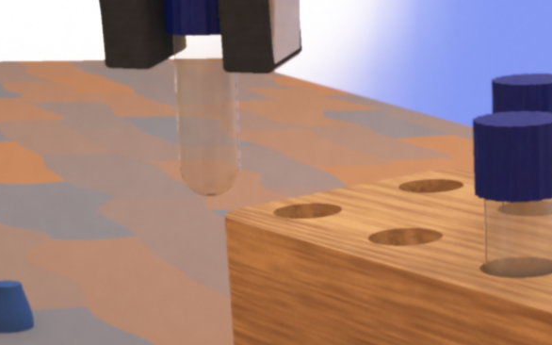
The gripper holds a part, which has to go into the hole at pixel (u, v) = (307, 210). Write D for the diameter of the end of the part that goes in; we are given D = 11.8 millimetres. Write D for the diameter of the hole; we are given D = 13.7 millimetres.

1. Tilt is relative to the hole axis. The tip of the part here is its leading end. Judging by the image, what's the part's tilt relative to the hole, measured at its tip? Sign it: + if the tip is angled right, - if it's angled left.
-2°
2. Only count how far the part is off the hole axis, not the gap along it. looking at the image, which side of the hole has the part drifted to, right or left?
left
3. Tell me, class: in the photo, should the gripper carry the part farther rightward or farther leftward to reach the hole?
It should carry it farther rightward.
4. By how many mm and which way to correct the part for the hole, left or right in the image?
18.8 mm right
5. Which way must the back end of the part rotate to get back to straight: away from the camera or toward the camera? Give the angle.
Away from the camera, 2°
